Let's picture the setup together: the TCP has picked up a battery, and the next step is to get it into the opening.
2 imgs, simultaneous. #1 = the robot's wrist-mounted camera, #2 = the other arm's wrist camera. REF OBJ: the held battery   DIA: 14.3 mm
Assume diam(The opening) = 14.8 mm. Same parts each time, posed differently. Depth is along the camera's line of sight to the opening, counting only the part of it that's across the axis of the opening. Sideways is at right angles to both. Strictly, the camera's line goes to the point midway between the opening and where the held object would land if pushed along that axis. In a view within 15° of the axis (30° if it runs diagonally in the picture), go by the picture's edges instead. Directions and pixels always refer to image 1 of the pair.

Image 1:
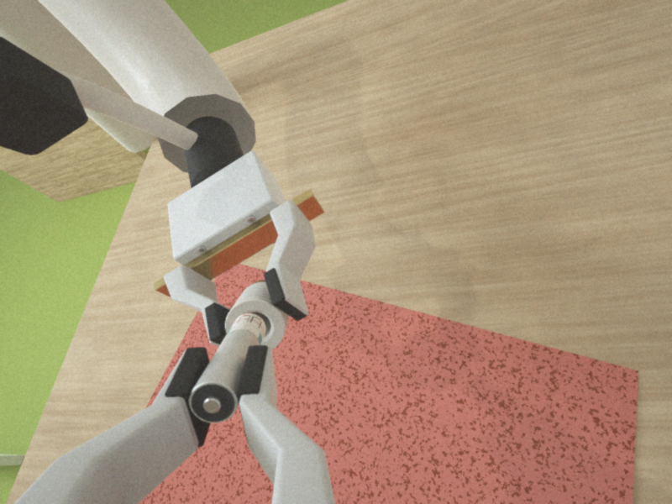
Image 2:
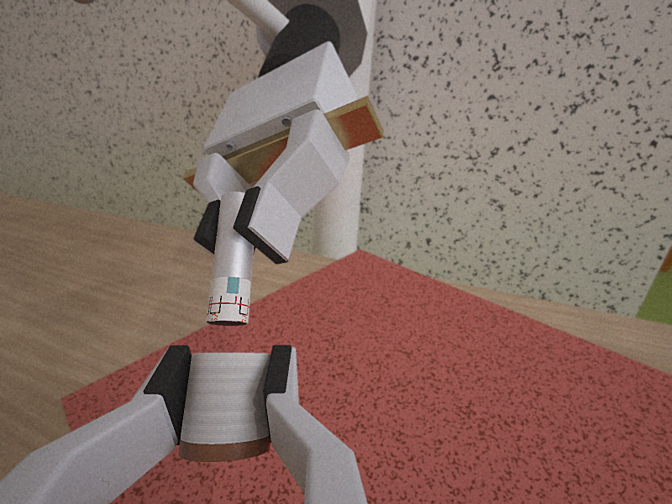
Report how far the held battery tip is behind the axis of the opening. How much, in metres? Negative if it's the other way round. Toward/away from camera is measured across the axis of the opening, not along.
-0.0045
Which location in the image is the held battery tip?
(249, 327)
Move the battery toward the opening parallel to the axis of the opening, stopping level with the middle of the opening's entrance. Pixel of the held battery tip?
(254, 318)
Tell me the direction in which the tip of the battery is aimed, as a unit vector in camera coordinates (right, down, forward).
[-0.04, -0.23, 0.97]

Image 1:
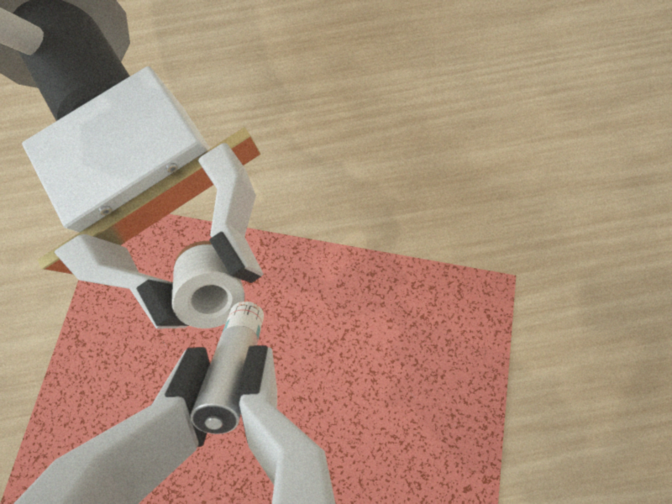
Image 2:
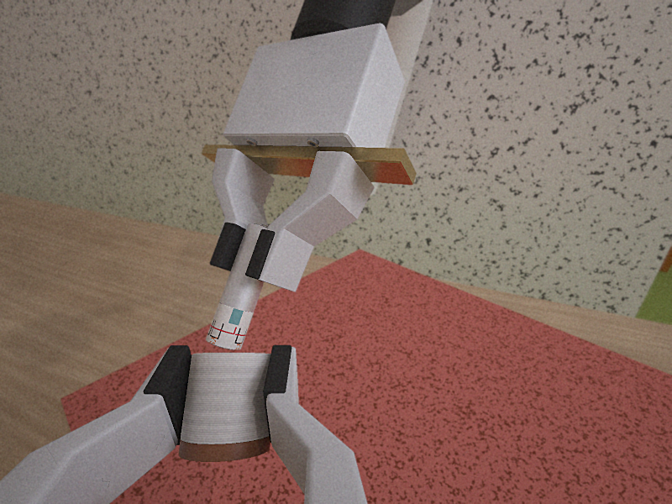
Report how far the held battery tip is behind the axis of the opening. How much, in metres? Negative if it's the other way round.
+0.0077
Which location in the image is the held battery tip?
(247, 314)
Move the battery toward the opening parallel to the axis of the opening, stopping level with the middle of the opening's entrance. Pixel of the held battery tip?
(245, 308)
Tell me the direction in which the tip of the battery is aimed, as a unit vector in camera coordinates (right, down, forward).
[-0.04, -0.47, 0.88]

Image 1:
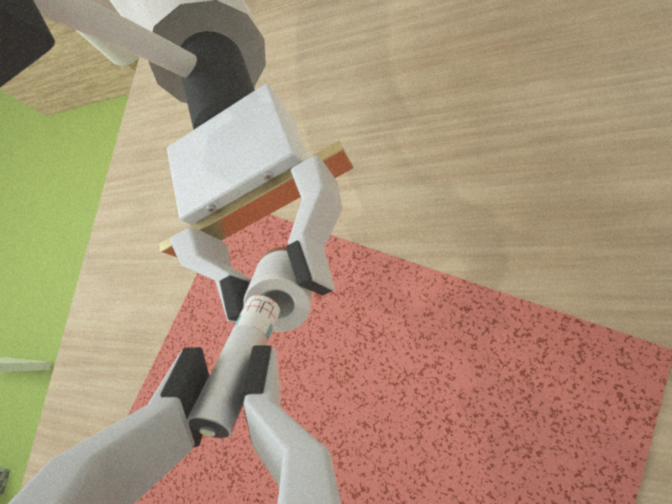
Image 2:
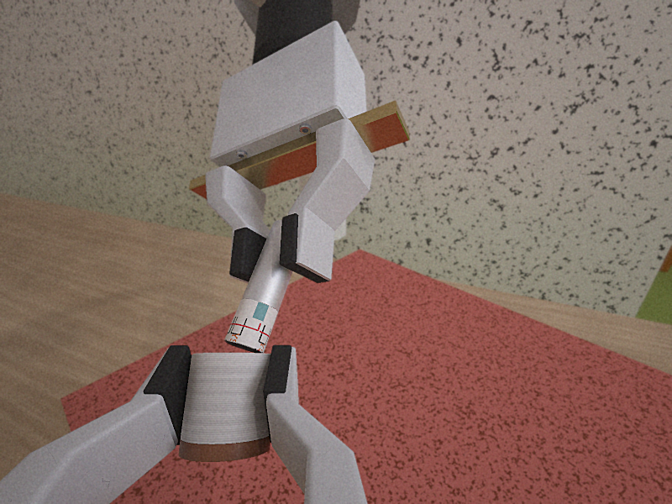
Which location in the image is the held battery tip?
(263, 306)
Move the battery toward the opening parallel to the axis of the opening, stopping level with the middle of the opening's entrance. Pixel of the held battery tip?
(264, 303)
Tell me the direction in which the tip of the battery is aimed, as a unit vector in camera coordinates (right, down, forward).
[0.17, -0.63, 0.76]

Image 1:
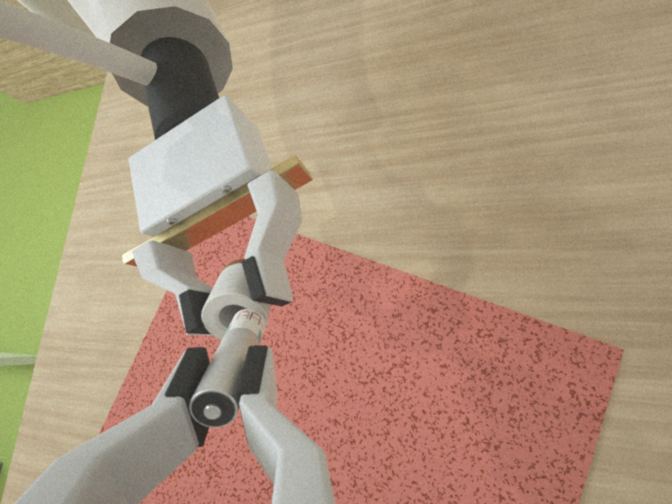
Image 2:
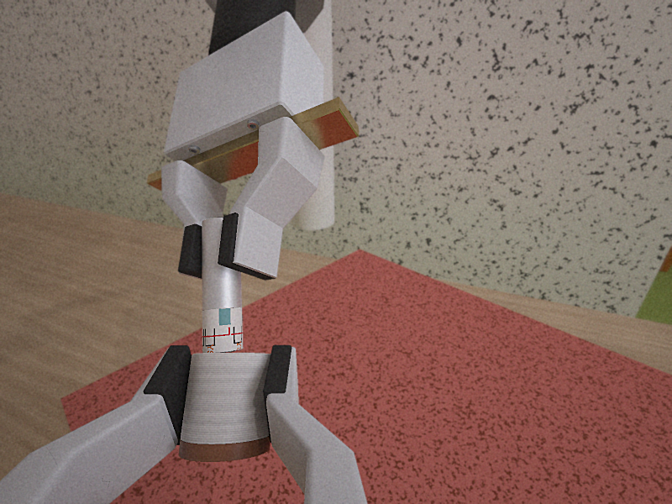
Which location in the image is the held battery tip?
(249, 322)
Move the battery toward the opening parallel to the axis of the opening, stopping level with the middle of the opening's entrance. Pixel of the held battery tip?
(250, 320)
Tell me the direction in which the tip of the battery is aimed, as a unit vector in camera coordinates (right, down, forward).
[-0.03, -0.32, 0.95]
